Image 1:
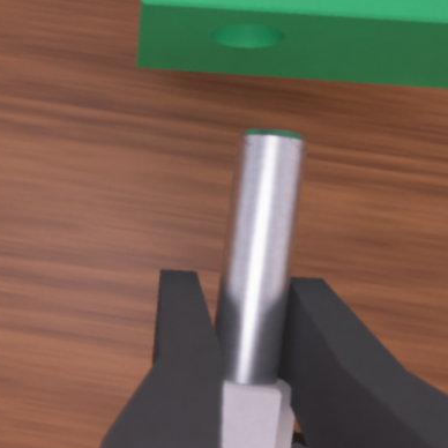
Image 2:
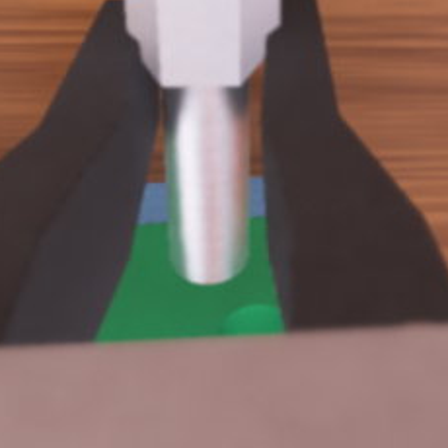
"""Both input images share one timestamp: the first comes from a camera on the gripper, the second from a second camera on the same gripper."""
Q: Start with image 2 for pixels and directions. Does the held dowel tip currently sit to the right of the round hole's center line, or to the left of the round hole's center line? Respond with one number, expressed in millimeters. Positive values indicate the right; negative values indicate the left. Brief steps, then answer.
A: Tip at (210, 257), round hole at (256, 338)
Gap along the axis ≈ 11.3 mm
Pushed straight in, it lands at (214, 314)
Its miss has a component of 39.7 px to the left
Scale that way ≈ 8.34 px/mm
Offset = 39.7 / 8.34 = 4.8 mm
Answer: -4.8

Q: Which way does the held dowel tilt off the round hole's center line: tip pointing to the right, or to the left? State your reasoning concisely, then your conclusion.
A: Tip at (210, 257)
30 mm back along its center line: (204, 66)
If it were straight, that would be at (194, 80)
The difference has a component of 10.7 px to the right
At about 9.72 px/mm, that's 10.7 / 9.72 = 1.1 mm
Its rear end leans asin(1.1 / 30) = 2° that way, so its tip points to the left
Answer: left

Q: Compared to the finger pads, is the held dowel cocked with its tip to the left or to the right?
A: left

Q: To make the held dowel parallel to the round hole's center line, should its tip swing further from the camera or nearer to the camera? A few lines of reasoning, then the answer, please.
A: If it were straight, the held dowel would be seen about 36° from end-on
It's seen about 40° from end-on
Its rear end leans 40 - 36 = 4° further from the camera, so its tip points nearer to the camera
Answer: further

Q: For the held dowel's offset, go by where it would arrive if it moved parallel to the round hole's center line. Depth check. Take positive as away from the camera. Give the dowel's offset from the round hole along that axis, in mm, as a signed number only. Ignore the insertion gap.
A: +4.1

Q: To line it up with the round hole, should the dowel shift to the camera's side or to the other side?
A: the camera's side
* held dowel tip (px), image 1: (273, 133)
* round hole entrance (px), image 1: (247, 36)
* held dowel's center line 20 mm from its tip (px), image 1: (254, 282)
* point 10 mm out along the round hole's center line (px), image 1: (240, 114)
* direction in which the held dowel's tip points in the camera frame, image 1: [0.11, -0.99, -0.07]
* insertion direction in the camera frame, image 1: [0.08, -1.00, 0.00]
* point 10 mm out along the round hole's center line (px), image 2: (253, 289)
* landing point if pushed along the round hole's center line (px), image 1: (280, 47)

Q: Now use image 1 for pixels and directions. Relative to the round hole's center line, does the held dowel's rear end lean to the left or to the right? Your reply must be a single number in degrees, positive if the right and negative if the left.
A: -2
